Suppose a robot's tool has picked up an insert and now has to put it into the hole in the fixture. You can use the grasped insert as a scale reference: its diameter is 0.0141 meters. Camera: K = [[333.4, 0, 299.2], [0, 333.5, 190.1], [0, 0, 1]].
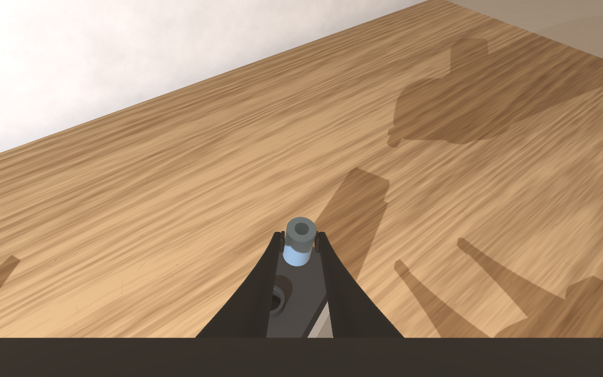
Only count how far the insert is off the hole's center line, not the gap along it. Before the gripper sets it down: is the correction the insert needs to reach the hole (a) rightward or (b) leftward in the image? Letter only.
b
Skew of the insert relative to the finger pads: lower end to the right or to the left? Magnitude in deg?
left, 6.5°
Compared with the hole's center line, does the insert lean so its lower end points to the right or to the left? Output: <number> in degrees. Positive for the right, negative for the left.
-6.5
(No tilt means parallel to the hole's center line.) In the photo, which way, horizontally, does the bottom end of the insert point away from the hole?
Left
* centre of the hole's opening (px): (269,299)
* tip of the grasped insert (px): (296,253)
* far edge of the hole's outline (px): (268,288)
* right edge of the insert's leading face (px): (309,253)
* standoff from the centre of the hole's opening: 55.4 mm
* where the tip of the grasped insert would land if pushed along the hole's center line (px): (297,297)
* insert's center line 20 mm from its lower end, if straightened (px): (296,232)
